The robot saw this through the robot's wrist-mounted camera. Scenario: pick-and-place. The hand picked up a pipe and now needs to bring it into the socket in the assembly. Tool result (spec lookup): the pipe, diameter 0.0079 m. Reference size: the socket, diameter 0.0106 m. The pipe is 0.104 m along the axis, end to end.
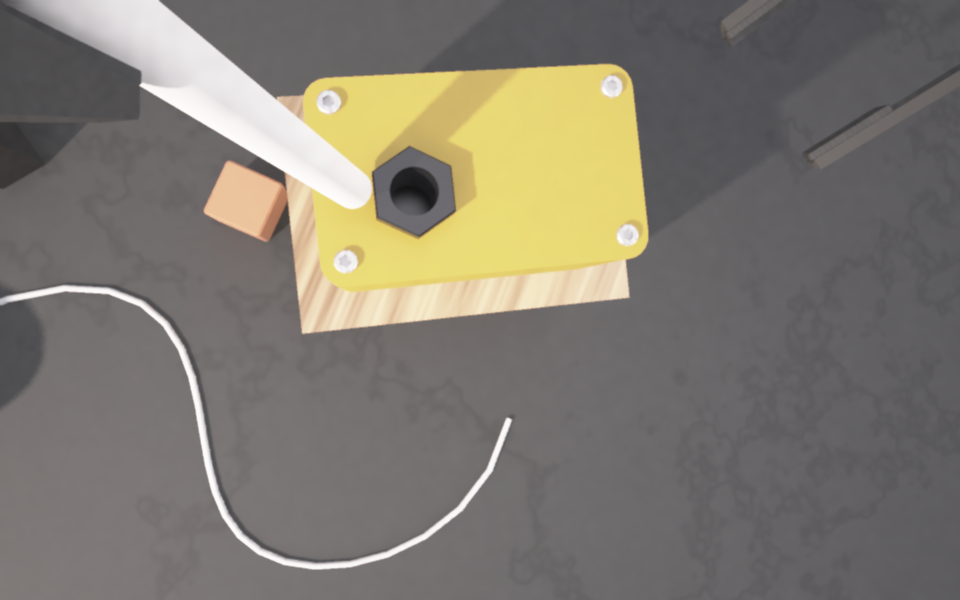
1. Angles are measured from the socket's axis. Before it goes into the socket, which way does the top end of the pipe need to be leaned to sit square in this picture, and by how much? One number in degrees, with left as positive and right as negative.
-14.8°
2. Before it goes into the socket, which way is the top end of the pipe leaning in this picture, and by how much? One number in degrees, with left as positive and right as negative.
14.8°
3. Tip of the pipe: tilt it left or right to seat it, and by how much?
Left by 14.8°
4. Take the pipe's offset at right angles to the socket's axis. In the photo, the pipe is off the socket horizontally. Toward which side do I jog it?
The right side
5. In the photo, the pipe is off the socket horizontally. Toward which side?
The left side
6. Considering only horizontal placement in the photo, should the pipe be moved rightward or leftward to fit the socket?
It should be moved rightward.
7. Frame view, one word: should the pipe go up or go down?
up
